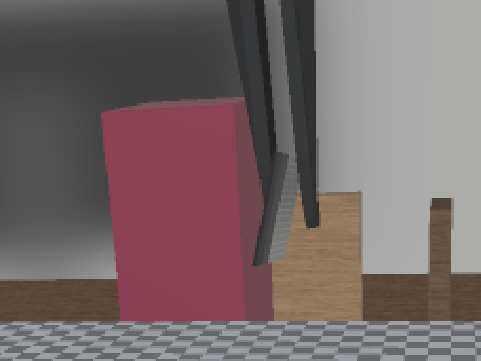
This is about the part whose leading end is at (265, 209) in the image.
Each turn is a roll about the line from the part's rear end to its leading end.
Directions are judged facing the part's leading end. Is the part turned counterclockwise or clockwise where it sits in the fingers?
Clockwise

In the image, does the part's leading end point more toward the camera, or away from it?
Toward
